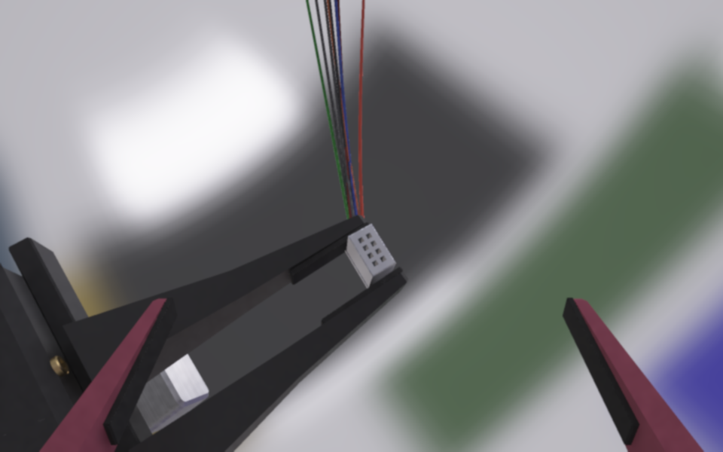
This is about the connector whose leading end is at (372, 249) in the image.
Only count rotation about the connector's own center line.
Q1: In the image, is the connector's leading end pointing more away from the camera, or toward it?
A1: Toward
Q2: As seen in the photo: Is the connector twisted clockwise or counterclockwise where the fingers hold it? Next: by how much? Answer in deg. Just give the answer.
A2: 4.3° clockwise
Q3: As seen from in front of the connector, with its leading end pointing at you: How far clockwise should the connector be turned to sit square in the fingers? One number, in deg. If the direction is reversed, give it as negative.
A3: -4.3
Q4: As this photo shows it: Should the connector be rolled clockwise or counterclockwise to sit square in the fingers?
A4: Counterclockwise
